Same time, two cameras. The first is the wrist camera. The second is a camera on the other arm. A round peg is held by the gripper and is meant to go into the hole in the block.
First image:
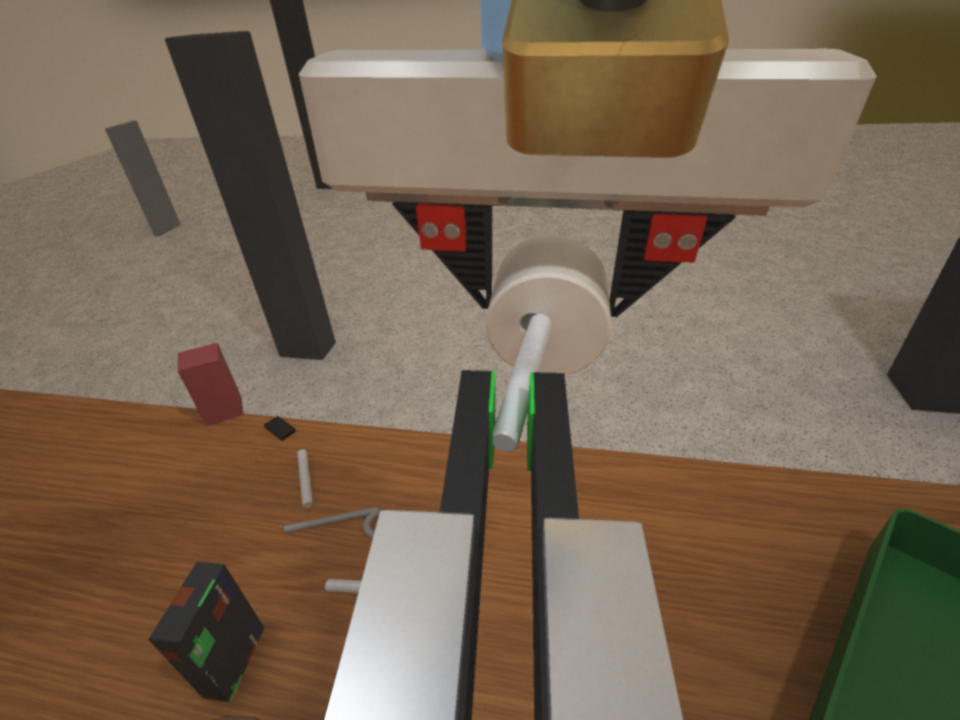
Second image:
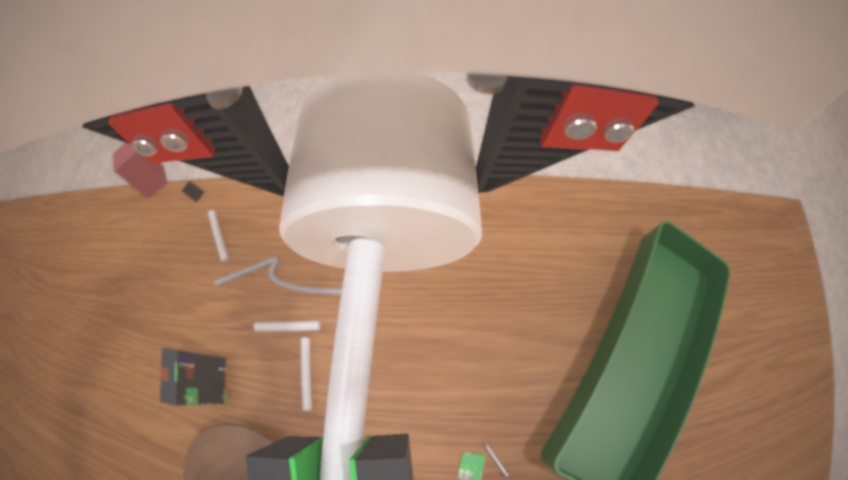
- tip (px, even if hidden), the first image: x=541, y=322
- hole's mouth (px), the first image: x=531, y=324
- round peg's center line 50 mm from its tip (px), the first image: x=513, y=413
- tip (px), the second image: x=367, y=243
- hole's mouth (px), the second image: x=354, y=243
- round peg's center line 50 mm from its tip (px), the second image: x=340, y=471
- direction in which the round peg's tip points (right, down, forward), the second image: [0.10, -0.93, 0.36]
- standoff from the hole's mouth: 1 mm
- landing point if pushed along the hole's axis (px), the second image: x=367, y=241
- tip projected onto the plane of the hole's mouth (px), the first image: x=541, y=321
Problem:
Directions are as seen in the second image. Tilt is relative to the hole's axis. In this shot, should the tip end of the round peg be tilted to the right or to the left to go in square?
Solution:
It should be tilted to the left.
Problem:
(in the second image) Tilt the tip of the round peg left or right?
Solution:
Left
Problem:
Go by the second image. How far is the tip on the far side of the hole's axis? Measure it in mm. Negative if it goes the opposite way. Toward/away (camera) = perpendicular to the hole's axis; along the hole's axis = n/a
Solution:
-2
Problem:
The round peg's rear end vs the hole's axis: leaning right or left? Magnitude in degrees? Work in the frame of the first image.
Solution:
left, 6 deg
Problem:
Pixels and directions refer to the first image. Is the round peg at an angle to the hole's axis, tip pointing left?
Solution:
no
